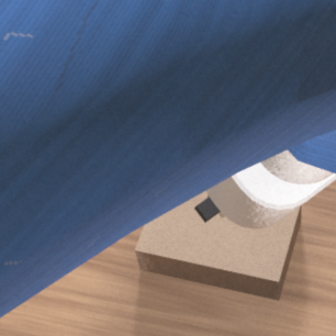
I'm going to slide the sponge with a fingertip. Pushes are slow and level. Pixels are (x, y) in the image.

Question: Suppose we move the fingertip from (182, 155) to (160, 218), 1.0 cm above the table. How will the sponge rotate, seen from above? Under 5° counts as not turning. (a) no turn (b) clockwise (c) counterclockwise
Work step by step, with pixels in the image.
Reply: In the image, it goes mostly down.
The center of mass is at (220, 235).
The push's line passes left of the center of mass.
Pushing down, left of the center of mass, turns it counterclockwise.
Answer: c
